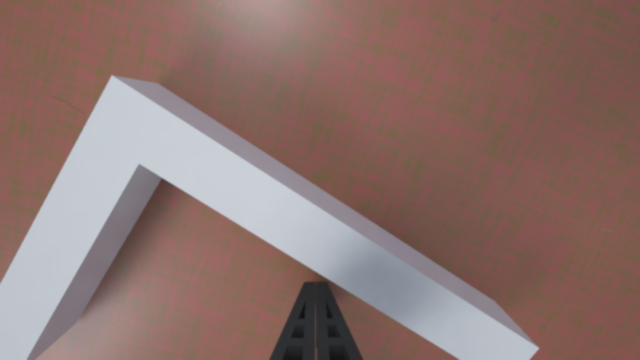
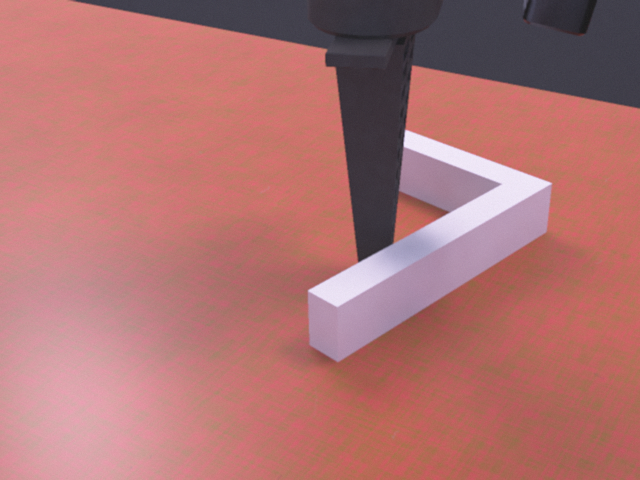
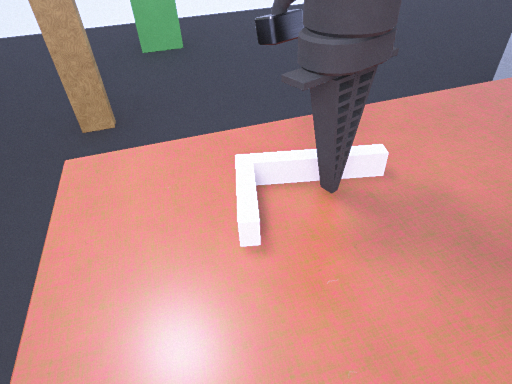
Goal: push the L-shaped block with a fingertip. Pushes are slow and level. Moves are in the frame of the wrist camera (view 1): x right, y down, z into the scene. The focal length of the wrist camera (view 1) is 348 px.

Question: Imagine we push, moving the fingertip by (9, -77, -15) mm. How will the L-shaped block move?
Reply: It slides, and turns counterclockwise by about 40° (seen from above).

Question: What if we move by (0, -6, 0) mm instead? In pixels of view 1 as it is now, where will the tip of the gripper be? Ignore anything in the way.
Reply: (315, 285)

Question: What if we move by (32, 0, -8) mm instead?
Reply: (399, 306)

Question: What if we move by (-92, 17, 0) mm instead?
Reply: (88, 341)
